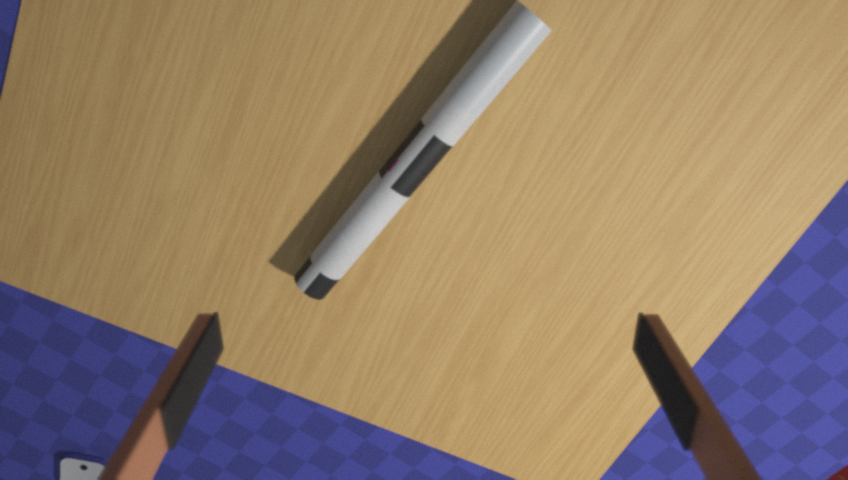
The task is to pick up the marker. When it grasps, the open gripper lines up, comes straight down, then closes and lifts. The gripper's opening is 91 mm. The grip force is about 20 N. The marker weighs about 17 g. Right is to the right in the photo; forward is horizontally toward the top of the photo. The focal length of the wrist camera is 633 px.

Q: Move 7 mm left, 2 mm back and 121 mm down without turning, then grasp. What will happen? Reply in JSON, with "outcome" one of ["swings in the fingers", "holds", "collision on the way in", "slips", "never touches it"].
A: {"outcome": "holds"}

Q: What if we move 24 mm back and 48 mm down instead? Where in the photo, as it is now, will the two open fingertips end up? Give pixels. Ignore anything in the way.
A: (277, 310) and (576, 310)

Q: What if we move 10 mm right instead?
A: (268, 330) and (682, 330)

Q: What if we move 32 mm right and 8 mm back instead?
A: (367, 359) and (771, 359)

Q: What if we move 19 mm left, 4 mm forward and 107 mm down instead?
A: (252, 160) and (498, 160)

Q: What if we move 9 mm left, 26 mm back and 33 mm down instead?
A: (235, 342) and (555, 342)

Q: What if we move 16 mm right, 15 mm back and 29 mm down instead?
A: (318, 318) and (653, 319)

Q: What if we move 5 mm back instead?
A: (224, 349) and (631, 350)

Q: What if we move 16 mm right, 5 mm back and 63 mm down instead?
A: (331, 234) and (622, 234)
